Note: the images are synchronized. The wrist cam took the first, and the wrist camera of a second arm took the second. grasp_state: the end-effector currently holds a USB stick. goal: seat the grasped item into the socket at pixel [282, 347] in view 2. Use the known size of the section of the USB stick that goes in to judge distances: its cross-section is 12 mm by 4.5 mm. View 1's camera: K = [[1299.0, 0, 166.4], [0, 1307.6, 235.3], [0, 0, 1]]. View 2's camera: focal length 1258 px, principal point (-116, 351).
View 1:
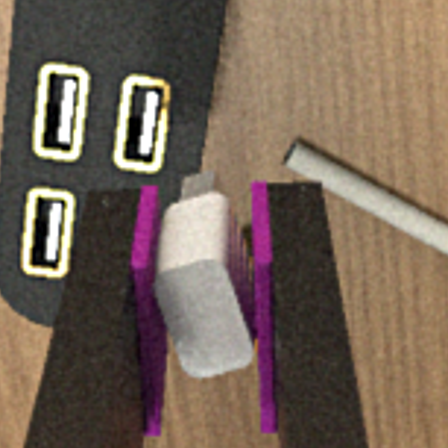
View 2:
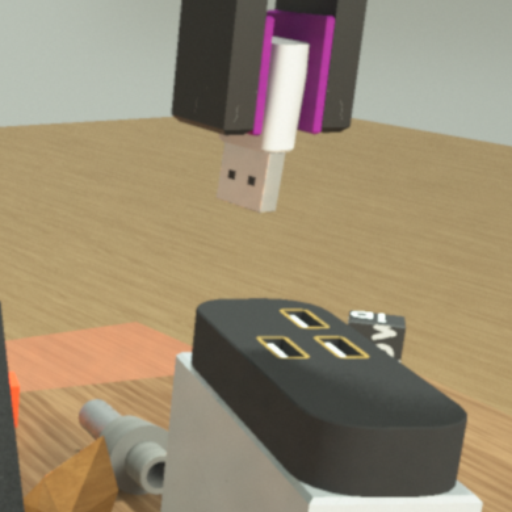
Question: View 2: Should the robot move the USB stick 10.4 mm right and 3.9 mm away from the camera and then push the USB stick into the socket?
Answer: No. Tilt the USB stick's back end 3° left and 2° away from the camera, pivoting on its tip. Roll it 27° clockwise, as seen from its back end. Then make that move, and slide it straight in.
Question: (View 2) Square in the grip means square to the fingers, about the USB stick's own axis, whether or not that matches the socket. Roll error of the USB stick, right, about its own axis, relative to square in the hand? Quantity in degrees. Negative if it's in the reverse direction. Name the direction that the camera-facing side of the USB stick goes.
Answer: +15
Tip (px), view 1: (213, 215)
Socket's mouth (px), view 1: (142, 124)
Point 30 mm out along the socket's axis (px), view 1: (129, 202)
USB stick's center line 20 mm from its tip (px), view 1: (208, 275)
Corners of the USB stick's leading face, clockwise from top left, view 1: (182, 177), (216, 167), (244, 251), (211, 261)
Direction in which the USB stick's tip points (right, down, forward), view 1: [0.07, -0.36, 0.93]
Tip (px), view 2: (245, 204)
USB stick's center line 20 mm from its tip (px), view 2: (261, 104)
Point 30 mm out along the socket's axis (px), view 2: (300, 204)
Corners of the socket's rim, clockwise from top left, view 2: (259, 338), (283, 337), (305, 357), (281, 357)
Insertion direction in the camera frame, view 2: [-0.02, 0.95, 0.32]
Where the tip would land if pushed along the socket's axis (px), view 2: (229, 347)
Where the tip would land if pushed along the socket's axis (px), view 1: (215, 136)
